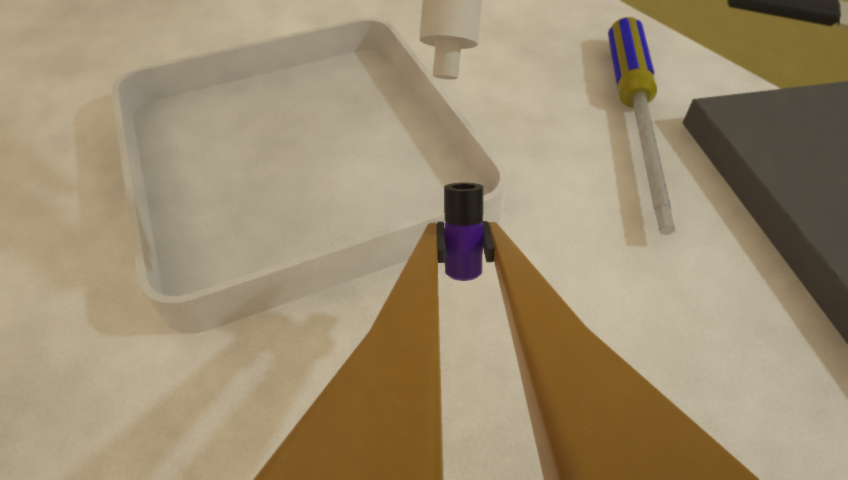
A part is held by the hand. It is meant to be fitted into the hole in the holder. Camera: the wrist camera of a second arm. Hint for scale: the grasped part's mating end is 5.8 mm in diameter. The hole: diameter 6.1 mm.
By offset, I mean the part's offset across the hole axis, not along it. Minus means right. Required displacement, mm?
-4.3 mm

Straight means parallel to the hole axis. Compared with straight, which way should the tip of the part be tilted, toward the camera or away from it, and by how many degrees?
Away from the camera, 10°

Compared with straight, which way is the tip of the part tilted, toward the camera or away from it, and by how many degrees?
Toward the camera, 10°

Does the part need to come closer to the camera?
No.

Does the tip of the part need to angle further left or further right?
Further right
